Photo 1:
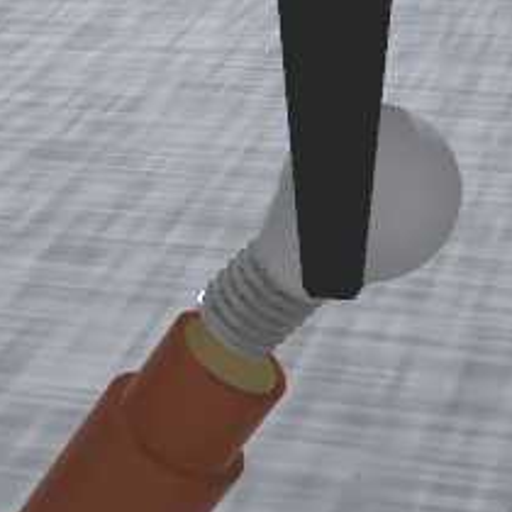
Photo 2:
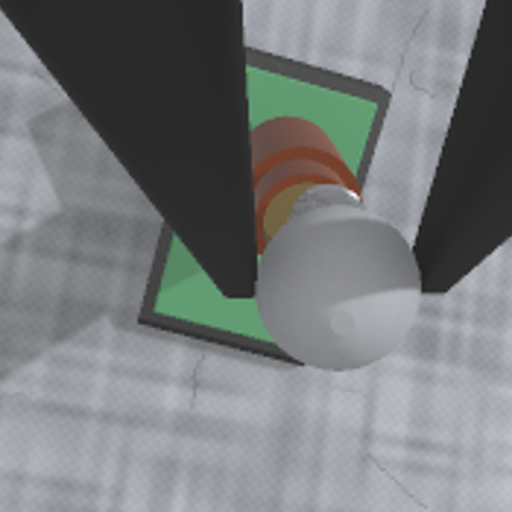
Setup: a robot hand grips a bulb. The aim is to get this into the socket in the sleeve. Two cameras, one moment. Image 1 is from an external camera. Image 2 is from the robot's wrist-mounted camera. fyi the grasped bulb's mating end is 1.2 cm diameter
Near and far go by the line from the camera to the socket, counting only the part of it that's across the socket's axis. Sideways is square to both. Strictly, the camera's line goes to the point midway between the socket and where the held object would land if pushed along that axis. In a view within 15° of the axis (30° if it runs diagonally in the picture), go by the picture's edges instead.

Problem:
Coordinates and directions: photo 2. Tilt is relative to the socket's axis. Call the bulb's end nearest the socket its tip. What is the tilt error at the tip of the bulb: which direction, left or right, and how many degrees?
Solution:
Right, 2°

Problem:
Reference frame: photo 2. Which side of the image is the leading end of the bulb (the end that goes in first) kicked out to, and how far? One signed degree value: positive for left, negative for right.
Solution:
-2°

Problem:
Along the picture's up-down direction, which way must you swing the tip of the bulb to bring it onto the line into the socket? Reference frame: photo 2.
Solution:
Downward

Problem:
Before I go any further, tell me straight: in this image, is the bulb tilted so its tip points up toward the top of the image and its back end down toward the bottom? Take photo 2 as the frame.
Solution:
Yes

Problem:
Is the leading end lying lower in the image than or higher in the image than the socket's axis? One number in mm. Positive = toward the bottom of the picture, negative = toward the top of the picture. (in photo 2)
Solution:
-1.4

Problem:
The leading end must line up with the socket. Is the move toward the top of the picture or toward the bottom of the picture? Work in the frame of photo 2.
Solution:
down

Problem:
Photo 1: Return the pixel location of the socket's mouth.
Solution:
[230, 355]

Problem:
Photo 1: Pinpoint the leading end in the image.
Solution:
[231, 325]

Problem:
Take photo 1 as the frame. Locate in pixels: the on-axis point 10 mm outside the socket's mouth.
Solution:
[274, 297]

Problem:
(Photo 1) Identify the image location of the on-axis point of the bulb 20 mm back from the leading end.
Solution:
[338, 222]

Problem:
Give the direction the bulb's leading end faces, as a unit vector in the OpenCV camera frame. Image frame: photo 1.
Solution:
[-0.55, 0.62, 0.56]

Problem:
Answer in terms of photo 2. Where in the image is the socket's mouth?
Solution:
[306, 226]

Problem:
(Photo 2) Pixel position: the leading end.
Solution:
[327, 220]

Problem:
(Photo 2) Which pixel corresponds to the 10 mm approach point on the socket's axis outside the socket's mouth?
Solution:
[311, 241]

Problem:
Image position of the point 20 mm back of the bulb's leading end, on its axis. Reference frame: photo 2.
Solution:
[335, 272]

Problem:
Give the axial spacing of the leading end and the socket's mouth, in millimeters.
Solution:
2.1

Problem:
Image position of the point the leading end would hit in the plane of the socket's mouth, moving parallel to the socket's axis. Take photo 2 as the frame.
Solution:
[326, 217]

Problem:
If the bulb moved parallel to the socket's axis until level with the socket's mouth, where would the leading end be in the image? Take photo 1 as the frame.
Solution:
[222, 337]

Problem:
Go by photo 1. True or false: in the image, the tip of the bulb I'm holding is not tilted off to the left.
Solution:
False
